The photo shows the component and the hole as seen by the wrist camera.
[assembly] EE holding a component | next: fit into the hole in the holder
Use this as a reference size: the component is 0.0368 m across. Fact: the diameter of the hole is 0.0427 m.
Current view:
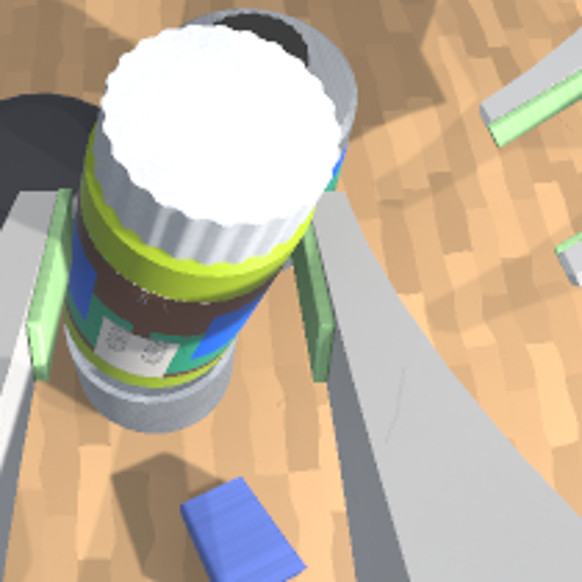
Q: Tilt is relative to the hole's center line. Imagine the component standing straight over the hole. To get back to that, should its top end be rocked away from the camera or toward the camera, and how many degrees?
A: Away from the camera, 2 degrees.
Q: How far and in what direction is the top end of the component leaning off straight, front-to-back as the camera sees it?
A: 2° toward the camera
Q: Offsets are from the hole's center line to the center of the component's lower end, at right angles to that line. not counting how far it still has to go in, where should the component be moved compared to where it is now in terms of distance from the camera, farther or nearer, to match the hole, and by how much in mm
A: farther, 17 mm
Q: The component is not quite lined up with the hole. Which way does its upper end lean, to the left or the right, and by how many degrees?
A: To the right, 10°
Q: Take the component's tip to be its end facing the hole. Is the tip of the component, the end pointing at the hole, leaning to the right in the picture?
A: No
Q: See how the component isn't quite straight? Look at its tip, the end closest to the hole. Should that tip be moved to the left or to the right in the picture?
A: Right
